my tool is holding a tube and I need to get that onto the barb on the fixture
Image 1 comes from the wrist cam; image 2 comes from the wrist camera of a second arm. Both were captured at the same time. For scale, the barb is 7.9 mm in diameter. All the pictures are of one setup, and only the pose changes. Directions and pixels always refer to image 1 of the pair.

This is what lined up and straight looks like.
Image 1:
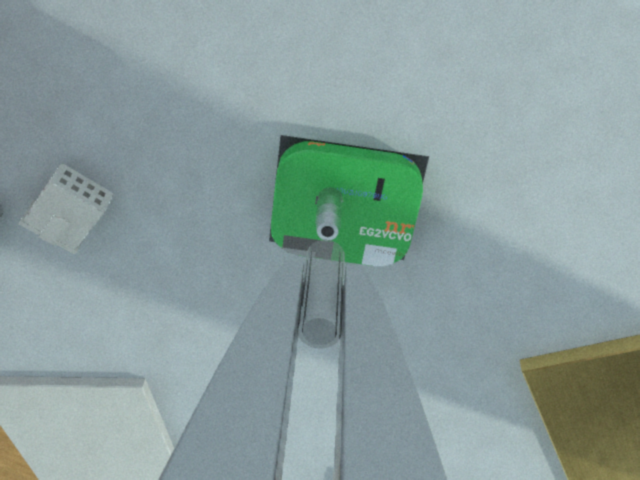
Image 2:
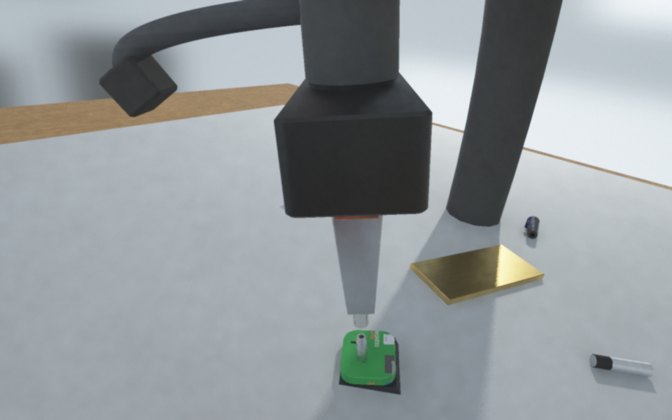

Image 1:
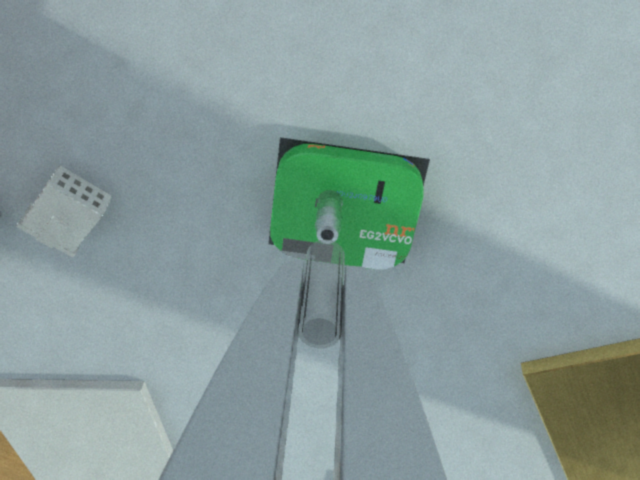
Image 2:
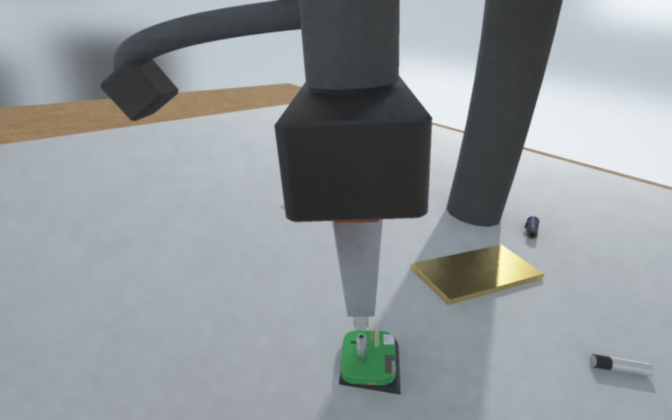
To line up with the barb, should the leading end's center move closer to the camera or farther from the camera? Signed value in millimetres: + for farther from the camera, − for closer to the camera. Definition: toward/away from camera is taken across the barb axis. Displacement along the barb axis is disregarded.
-0.1

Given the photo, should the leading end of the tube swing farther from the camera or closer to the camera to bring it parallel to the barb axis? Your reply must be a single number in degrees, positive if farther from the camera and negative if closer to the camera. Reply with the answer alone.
0

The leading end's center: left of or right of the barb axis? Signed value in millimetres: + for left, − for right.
0.0
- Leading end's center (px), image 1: (325, 254)
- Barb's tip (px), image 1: (327, 235)
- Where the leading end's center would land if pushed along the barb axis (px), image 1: (327, 235)

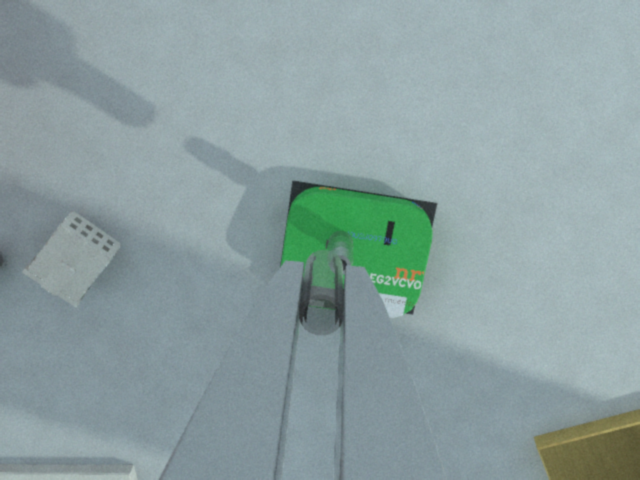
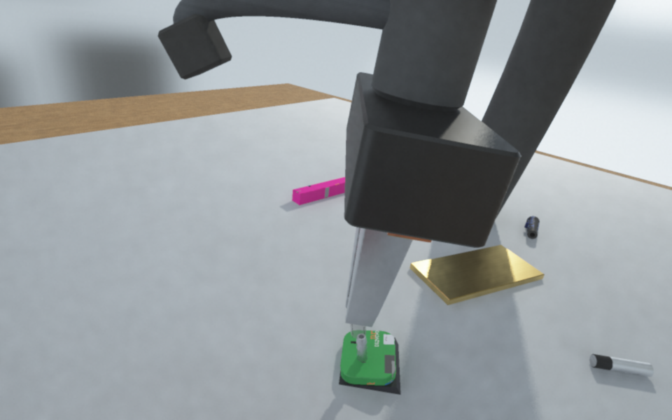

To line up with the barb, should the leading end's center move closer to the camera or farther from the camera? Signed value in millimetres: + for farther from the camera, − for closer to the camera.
2.1

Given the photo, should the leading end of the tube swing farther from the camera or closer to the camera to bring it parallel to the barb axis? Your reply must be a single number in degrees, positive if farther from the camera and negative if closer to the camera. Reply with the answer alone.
-1

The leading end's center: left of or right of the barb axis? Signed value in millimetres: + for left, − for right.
4.6
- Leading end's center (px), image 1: (324, 267)
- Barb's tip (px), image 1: (340, 265)
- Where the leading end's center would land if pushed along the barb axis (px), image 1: (324, 258)
